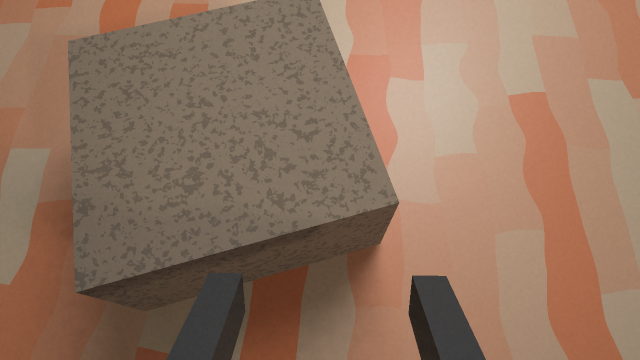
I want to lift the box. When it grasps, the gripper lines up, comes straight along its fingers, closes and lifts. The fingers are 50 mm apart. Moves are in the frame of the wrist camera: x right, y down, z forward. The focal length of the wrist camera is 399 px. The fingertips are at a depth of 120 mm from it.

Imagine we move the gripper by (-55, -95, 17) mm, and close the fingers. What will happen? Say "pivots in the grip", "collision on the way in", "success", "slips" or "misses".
misses
